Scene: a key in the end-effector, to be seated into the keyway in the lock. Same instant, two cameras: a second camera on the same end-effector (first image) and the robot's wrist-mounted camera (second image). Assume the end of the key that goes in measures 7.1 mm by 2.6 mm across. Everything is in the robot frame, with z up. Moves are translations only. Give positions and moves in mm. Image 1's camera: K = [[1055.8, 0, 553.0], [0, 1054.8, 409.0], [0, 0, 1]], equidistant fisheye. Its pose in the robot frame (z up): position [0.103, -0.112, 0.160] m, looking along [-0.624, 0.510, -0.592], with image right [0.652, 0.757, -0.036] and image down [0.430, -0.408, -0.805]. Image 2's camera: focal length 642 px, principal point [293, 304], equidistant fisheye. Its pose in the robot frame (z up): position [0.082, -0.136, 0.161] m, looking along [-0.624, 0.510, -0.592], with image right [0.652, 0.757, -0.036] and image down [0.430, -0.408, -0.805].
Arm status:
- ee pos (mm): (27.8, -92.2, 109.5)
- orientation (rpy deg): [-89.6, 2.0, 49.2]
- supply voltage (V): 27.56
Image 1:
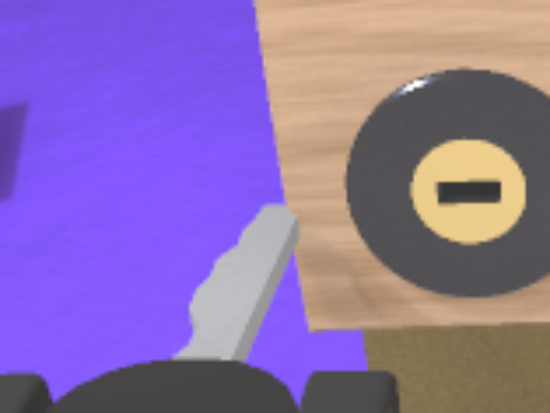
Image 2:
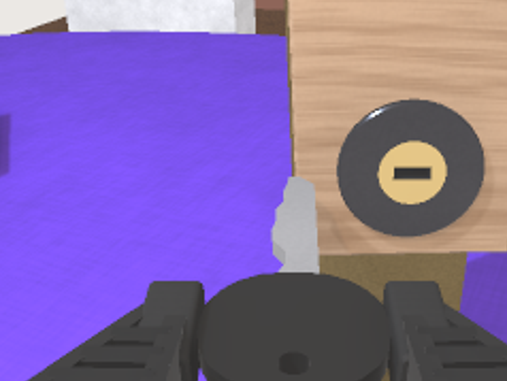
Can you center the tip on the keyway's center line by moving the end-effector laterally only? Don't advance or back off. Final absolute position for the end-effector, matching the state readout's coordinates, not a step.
(42.4, -75.3, 109.9)
